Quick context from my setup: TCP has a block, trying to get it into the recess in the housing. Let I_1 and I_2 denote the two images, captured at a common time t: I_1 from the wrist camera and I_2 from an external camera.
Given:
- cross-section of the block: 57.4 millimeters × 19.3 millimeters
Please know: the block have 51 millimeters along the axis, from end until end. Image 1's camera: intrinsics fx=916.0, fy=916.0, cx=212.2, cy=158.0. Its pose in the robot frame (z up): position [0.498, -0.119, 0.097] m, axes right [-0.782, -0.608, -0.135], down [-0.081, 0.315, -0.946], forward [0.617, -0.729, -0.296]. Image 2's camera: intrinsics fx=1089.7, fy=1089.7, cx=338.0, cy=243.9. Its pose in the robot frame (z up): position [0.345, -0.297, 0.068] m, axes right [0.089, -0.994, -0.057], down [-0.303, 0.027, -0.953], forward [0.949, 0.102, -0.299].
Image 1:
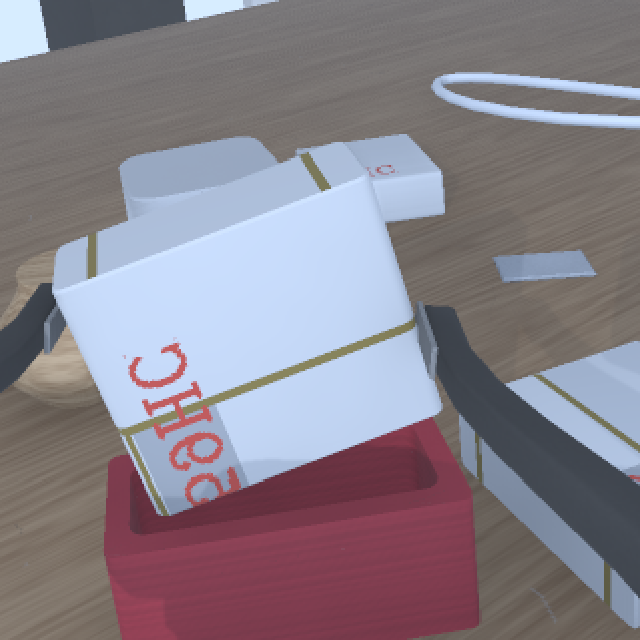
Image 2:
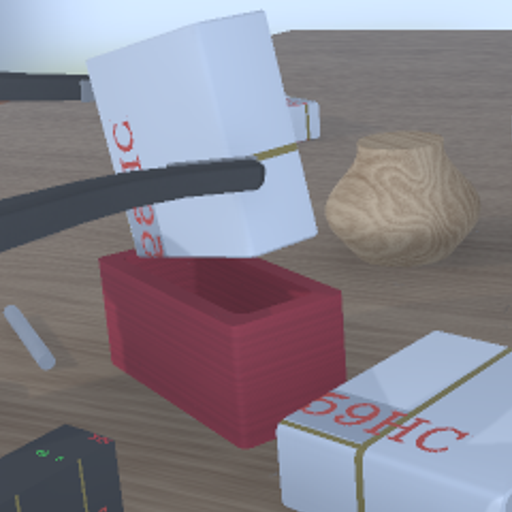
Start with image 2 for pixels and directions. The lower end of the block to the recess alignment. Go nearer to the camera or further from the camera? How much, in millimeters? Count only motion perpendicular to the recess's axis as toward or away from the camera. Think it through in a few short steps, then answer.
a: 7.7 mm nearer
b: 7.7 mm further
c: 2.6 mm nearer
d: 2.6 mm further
Image 2: leading end at [222, 246], recess at [212, 274]
Image 1: leading end at [292, 435], recess at [279, 476]
Let g be the gap along the axis, d the offset away from image 2's camera, and s the offset to the right in image 2
s ≈ 3.1 mm
In image 2 it looks 6.4 mm out along the axis: 0.95 g + 0.32 d = 6.4
In image 1 it looks 3.7 mm across the axis (right is positive): -0.9 d + 0.44 s = 3.7
Solving: g = 7.6 mm, d = -2.6 mm
So: d
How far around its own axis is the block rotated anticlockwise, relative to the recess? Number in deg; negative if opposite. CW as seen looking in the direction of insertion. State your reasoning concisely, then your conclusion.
Across its leading end, its midline runs from [190, 257] to [252, 236]
Matched to the recess, that would run from [189, 257] to [253, 236]
So it's rolled about 2° anticlockwise
So: 2
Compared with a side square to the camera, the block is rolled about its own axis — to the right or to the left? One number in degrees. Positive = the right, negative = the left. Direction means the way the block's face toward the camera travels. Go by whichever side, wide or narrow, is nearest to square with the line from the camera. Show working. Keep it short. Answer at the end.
Across its leading end, its midline runs from [190, 257] to [252, 236]
Square to the camera, that would run from [185, 255] to [258, 237]
So it's rolled about 30° to the right
So: 30
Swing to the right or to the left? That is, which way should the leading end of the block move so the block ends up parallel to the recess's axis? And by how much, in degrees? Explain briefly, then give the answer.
Leading end at [222, 246]
50 mm back along its center line: [170, 42]
If it were straight, that would be at [202, 38]
The difference has a component of 33.1 px to the left
At about 4.35 px/mm, that's 33.1 / 4.35 = 7.6 mm
Its rear end leans asin(7.6 / 50) = 9° that way, so its leading end points to the right
So: left, 9°
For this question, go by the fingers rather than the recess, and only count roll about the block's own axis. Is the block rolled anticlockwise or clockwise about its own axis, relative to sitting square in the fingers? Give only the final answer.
anticlockwise
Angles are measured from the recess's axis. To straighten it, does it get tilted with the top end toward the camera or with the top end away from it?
Top toward
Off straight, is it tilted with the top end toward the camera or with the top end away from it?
Top away
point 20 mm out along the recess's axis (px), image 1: [267, 387]
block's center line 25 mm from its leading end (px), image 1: [252, 332]
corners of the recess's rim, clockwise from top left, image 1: [130, 467], [411, 422], [442, 485], [129, 537]
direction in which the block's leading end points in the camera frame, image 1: [0.33, 0.88, 0.35]
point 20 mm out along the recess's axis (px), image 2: [204, 195]
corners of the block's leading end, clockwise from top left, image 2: [137, 256], [196, 237], [319, 234], [253, 257]
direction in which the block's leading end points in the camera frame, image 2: [0.23, 0.96, 0.16]
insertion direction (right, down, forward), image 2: [0.06, 0.95, 0.30]
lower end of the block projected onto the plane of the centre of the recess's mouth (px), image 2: [225, 276]
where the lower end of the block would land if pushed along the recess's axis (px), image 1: [296, 468]
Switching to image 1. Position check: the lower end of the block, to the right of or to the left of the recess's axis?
right
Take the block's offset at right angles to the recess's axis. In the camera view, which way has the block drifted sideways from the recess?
To the right
